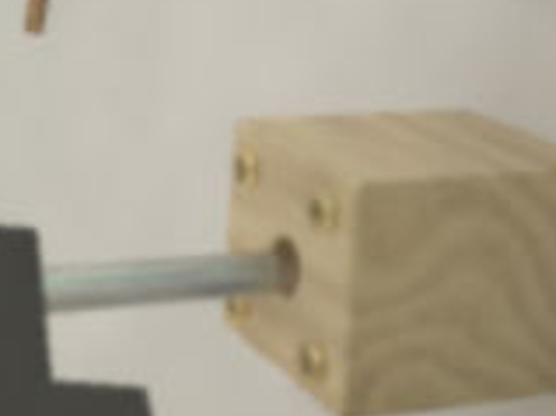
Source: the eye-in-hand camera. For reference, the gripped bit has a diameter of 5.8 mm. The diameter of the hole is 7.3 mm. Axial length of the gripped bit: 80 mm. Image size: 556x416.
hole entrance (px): (283, 264)
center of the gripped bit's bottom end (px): (274, 272)
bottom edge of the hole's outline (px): (287, 292)
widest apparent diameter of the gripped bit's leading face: 36 px
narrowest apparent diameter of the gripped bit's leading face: 17 px
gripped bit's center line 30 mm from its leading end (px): (62, 289)
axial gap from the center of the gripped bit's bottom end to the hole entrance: 1.9 mm
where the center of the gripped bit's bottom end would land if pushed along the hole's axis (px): (286, 271)
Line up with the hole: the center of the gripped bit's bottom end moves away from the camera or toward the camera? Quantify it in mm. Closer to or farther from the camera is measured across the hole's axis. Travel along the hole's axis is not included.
away, 0.7 mm
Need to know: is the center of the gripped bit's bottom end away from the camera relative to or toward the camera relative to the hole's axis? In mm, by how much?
toward, 0.7 mm
